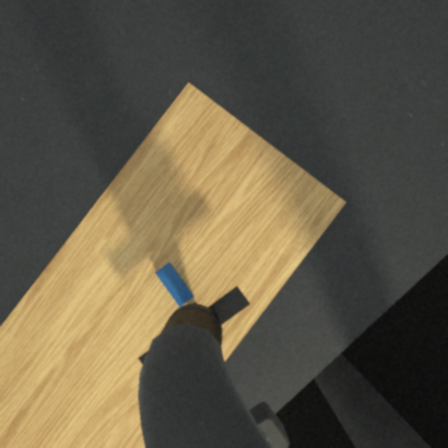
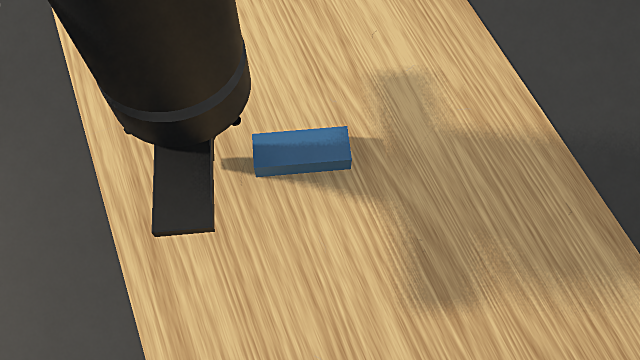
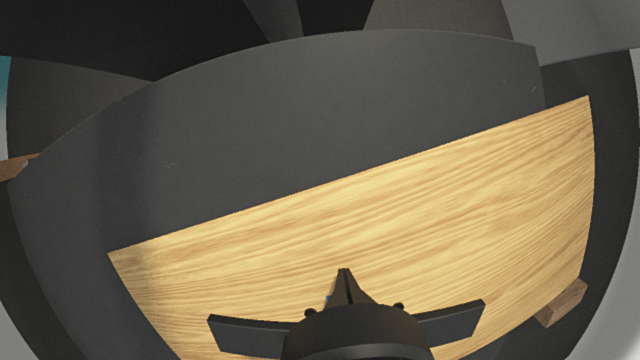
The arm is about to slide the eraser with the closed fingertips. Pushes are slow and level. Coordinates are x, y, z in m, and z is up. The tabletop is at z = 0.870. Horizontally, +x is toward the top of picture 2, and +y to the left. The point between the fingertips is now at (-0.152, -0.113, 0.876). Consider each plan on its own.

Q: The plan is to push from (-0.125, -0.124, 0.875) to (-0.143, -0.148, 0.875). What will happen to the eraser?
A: It slides, and turns counterclockwise by about 15° (seen from above).

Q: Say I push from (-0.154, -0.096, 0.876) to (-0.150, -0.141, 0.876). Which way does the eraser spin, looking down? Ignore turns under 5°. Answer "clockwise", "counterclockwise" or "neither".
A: neither

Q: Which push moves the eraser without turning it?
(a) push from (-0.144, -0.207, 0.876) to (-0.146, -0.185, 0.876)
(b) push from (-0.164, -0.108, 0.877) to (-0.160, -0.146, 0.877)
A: (a)

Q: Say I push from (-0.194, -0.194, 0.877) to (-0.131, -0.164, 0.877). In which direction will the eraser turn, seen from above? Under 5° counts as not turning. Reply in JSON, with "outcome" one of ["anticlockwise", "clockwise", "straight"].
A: {"outcome": "anticlockwise"}

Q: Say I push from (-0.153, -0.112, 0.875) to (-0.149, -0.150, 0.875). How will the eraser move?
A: It slides along with almost no turn.

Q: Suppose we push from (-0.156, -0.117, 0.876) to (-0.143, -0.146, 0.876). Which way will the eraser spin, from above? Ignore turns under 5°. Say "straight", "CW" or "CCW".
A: CW

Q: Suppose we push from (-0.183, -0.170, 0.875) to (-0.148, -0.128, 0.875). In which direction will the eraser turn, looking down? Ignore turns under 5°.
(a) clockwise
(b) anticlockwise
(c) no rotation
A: a

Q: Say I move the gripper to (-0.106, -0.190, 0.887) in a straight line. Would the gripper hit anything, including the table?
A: Yes.

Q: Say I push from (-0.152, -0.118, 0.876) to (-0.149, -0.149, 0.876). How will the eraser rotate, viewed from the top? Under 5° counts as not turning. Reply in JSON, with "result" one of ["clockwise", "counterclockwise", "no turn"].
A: {"result": "no turn"}

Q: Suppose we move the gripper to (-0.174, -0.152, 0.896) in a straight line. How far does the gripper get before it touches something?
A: All the way
